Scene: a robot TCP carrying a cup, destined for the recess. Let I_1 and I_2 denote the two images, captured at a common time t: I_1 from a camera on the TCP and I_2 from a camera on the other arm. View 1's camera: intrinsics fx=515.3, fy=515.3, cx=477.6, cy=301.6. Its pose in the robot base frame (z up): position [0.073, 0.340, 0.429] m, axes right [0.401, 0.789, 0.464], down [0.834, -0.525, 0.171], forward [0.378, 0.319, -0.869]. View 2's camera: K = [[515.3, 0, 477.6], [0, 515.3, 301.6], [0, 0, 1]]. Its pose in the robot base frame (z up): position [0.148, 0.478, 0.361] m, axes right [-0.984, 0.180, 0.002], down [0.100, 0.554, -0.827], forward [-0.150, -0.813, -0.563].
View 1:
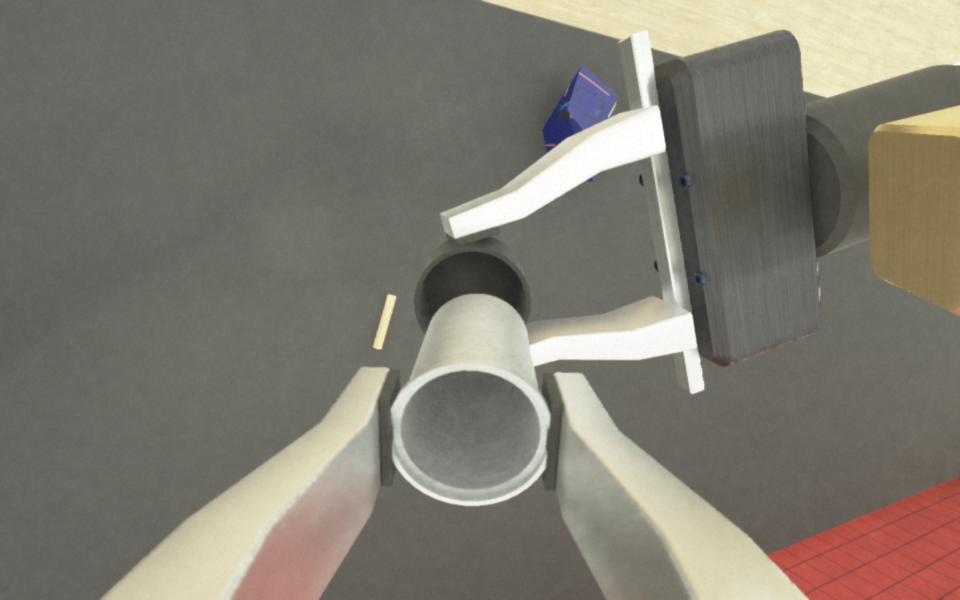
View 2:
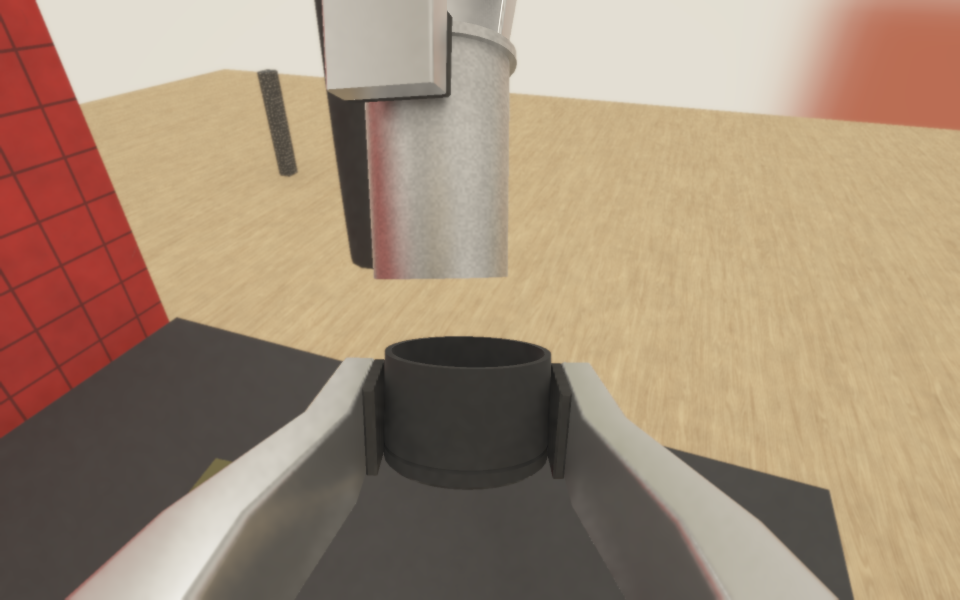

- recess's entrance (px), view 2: (468, 349)
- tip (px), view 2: (441, 277)
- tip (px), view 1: (477, 341)
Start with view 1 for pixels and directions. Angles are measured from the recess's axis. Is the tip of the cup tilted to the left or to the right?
The tip is tilted to the right.
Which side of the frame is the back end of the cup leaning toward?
Left
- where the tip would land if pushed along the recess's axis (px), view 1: (477, 322)
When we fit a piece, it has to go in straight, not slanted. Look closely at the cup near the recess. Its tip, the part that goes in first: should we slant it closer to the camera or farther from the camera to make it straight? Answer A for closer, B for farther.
B
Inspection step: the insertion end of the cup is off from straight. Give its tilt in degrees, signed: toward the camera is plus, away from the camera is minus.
3°
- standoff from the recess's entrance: 16 mm
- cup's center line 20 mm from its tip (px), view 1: (474, 374)
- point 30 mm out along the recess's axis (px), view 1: (471, 339)
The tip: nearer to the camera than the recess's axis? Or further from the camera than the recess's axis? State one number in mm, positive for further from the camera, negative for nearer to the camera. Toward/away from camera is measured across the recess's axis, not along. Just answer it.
6
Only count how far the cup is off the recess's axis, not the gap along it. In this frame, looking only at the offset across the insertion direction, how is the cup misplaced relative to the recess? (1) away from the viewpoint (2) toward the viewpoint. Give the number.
1
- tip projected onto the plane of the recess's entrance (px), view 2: (440, 349)
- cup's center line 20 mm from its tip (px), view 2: (439, 185)
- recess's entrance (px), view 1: (472, 304)
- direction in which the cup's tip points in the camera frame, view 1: [0.03, -0.35, 0.94]
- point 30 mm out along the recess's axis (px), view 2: (471, 213)
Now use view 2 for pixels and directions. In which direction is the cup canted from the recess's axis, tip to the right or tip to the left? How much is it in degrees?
2° right
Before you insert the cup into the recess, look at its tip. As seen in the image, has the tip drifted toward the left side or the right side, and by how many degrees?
The right side, 2 degrees
